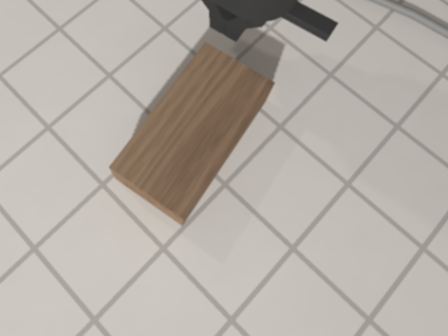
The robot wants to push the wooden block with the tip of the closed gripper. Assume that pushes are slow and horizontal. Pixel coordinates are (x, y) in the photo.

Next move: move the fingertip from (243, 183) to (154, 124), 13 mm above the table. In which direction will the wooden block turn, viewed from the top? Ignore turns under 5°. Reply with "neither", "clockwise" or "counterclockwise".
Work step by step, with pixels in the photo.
In the photo, it goes mostly left.
The center of mass is at (194, 131).
The push's line passes below the center of mass.
Pushing left, below the center of mass, turns it clockwise.
Answer: clockwise
